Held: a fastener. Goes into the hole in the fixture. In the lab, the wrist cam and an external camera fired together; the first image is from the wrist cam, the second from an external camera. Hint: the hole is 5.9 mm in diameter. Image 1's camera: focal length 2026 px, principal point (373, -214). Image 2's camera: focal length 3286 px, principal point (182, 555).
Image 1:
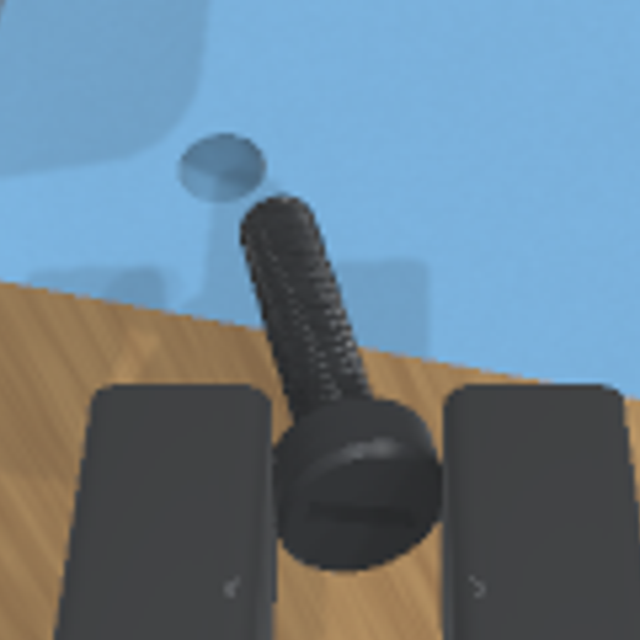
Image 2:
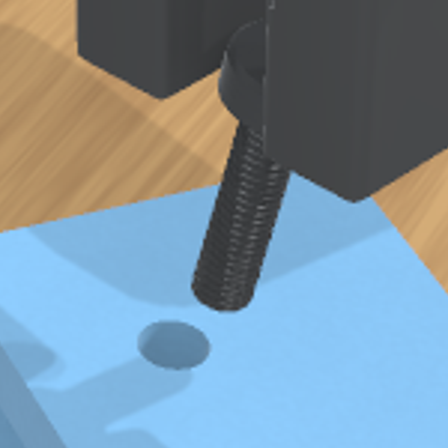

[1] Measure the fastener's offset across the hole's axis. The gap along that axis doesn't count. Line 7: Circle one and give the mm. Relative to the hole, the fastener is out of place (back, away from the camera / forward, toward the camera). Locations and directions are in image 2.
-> Forward, toward the camera, 1.1 mm
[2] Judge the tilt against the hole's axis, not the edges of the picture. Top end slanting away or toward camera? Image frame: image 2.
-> toward
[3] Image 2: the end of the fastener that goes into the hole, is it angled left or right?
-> left
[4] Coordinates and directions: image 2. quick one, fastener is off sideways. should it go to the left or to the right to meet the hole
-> to the left
